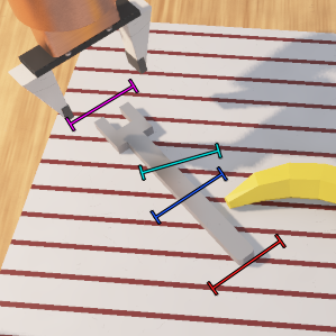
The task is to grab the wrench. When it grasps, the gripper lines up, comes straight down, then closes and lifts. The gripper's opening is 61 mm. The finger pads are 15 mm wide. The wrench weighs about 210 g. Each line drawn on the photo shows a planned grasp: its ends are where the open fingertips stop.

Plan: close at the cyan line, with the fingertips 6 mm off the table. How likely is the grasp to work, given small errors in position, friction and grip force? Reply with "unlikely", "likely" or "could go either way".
likely
